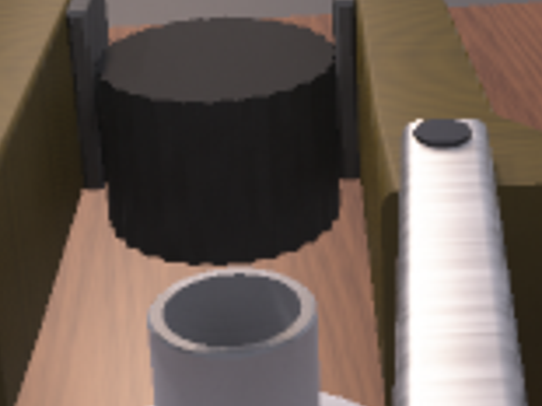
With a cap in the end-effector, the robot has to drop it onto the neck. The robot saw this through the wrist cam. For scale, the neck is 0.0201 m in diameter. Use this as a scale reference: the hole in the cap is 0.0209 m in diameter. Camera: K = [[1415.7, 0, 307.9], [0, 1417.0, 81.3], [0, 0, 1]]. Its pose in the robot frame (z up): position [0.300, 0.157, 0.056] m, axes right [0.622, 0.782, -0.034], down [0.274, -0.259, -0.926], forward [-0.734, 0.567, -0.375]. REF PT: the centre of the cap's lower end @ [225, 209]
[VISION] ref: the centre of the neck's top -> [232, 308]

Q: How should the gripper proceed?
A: It's lined up and straight, so slide it straight on.
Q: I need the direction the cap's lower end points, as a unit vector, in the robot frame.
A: [0.00, -0.01, -1.00]
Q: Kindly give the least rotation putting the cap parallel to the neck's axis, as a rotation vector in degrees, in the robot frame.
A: [0, 0, 0]
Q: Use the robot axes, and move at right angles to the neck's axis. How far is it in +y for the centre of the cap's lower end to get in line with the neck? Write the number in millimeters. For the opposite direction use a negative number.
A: 0.0
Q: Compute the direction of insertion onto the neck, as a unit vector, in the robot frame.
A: [0.00, 0.00, -1.00]
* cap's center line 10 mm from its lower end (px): [220, 129]
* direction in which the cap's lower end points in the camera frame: [0.03, 0.93, 0.37]
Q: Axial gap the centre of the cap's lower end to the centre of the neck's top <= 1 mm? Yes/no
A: no
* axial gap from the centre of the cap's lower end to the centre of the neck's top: 13.1 mm
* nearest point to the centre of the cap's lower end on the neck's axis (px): [225, 209]
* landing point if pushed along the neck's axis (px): [231, 308]
